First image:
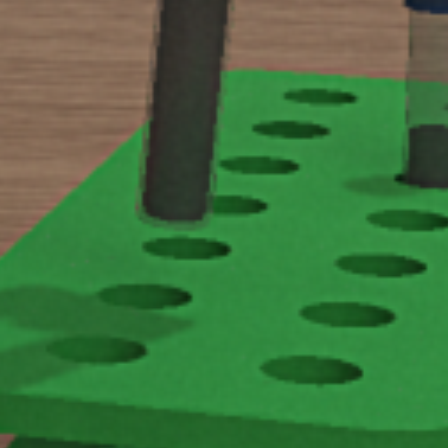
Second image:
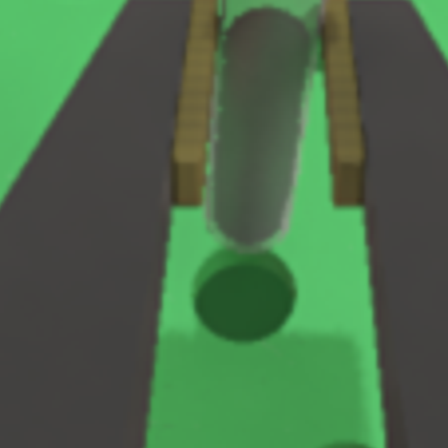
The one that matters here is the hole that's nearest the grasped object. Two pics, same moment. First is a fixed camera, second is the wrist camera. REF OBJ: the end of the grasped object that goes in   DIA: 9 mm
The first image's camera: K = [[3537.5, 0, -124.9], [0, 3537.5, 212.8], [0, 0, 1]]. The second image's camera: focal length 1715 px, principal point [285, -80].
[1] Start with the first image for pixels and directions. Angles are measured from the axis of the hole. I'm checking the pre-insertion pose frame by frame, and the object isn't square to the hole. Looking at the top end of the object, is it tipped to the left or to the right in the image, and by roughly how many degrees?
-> To the right, about 4°
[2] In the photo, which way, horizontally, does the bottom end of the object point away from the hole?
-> Left
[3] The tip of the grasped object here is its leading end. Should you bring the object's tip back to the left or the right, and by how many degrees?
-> The right, 4°
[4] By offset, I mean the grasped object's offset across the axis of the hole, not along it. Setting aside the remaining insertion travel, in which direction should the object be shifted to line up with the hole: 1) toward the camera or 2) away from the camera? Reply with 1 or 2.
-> 1
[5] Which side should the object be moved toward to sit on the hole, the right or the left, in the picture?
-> left
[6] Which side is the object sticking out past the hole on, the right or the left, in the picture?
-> right
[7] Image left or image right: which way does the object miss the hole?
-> Image right
